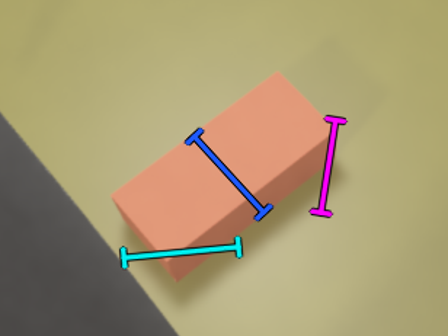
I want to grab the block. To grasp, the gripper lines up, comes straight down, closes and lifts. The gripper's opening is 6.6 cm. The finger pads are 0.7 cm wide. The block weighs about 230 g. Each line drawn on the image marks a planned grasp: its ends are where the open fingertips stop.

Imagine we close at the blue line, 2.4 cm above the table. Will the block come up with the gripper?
Yes.
